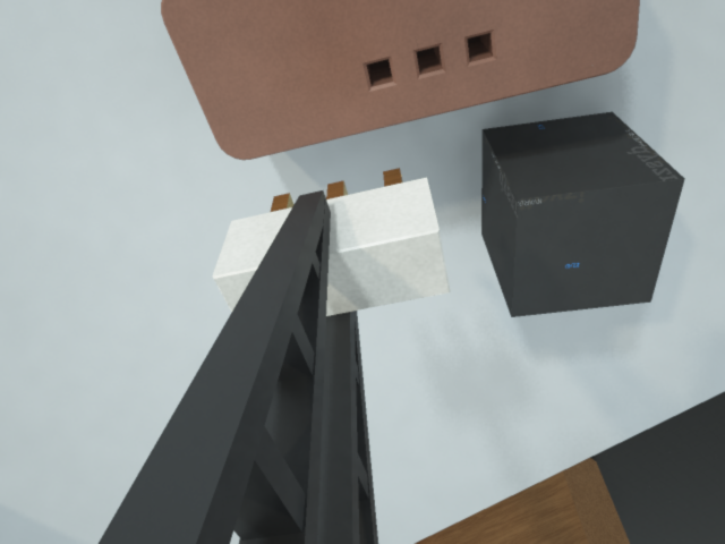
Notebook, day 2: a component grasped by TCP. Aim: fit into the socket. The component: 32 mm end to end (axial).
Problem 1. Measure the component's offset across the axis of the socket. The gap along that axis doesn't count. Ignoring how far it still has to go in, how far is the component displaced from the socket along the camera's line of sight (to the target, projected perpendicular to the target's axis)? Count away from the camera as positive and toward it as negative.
+14.5 mm

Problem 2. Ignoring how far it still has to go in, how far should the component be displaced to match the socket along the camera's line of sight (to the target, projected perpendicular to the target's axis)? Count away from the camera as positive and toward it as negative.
-14.5 mm

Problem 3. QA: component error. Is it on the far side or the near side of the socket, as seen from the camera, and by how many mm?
Far side, 14.5 mm

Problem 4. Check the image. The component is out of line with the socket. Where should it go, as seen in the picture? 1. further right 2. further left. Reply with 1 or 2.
1
